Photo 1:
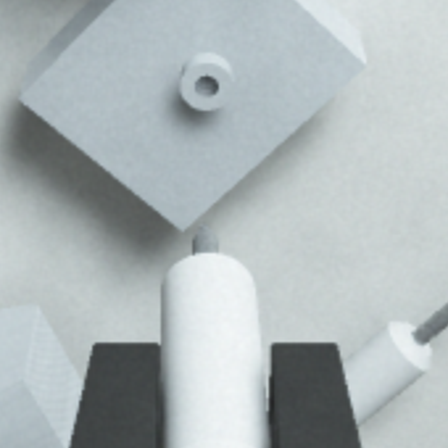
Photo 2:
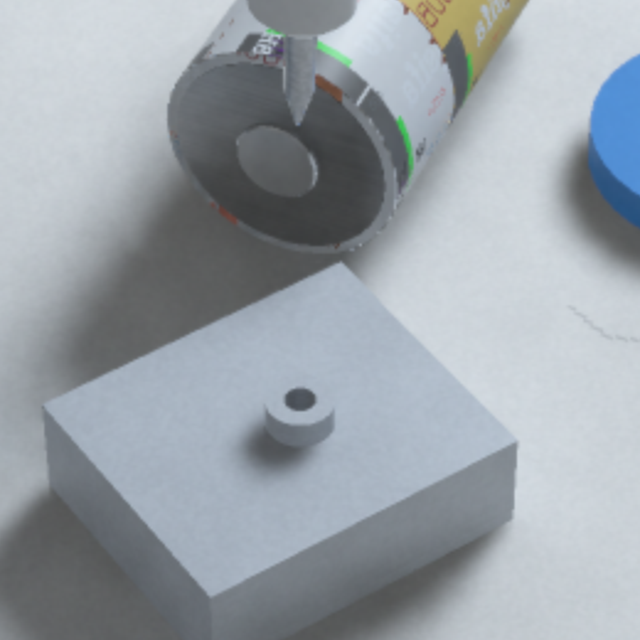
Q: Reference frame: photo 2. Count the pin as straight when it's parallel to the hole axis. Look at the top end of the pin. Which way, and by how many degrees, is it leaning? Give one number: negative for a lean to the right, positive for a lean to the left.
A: -2°
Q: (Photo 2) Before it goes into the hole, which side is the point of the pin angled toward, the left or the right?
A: It's angled toward the left.
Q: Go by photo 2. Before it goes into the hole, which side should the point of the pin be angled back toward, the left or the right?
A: It should be angled back toward the right.
